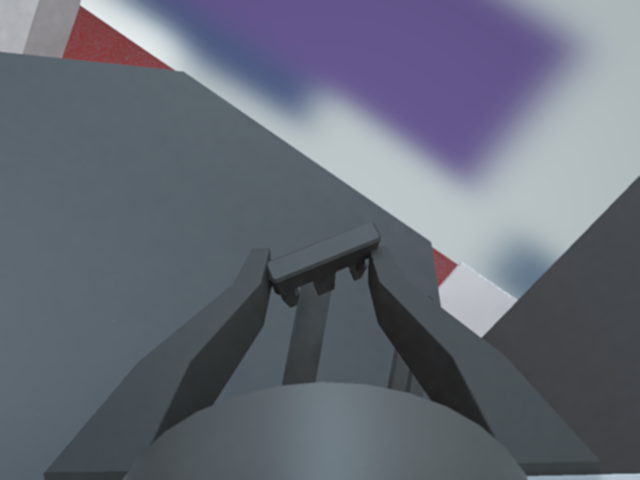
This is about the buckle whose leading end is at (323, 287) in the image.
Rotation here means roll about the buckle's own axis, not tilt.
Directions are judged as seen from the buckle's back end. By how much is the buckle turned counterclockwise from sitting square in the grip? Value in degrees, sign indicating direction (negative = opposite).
+23
